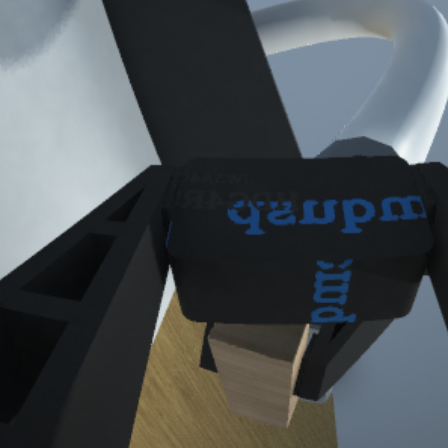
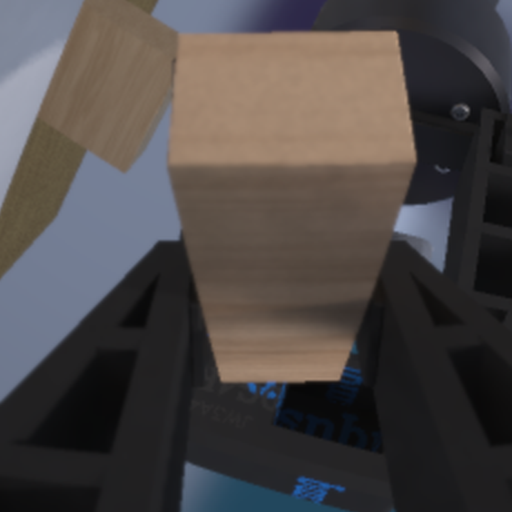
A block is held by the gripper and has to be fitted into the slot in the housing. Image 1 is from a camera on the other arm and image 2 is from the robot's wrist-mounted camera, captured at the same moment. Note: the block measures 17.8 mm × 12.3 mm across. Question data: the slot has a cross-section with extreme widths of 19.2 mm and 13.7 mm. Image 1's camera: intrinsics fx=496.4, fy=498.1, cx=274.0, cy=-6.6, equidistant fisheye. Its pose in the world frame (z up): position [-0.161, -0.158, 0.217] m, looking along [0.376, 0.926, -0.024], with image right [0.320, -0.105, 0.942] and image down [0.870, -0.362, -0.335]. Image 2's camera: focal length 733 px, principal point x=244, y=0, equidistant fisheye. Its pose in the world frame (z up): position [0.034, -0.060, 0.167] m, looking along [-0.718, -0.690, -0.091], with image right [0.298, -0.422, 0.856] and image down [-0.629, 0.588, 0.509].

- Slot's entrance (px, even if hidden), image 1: x=319, y=283
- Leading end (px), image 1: x=259, y=326
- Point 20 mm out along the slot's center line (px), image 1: x=313, y=332
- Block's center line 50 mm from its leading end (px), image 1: x=264, y=390
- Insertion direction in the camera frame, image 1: [0.00, -0.93, -0.36]
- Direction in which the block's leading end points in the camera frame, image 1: [0.00, -0.88, -0.47]
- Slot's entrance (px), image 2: x=337, y=403
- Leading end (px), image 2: x=280, y=344
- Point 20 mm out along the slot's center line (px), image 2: x=353, y=361
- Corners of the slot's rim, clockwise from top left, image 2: x=294, y=352, x=402, y=381, x=383, y=454, x=269, y=423
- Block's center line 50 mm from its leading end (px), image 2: x=286, y=201
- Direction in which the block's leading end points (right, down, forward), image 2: [0.03, 0.68, 0.73]
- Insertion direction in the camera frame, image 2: [-0.01, 0.76, 0.65]
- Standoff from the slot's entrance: 11.8 mm
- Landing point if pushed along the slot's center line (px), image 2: x=276, y=370
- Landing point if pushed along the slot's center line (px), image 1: x=258, y=295
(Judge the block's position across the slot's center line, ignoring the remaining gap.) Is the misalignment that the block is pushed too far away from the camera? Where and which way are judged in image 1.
No
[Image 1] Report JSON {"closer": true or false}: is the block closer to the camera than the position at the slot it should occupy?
{"closer": true}
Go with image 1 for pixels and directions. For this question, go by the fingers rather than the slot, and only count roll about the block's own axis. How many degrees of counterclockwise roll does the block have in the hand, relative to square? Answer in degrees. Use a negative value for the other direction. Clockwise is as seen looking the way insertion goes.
0
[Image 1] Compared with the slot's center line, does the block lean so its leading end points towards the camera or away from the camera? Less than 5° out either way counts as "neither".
Towards
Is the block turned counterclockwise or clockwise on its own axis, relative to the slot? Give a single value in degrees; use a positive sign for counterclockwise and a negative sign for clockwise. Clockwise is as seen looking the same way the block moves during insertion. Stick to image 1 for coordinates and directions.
18
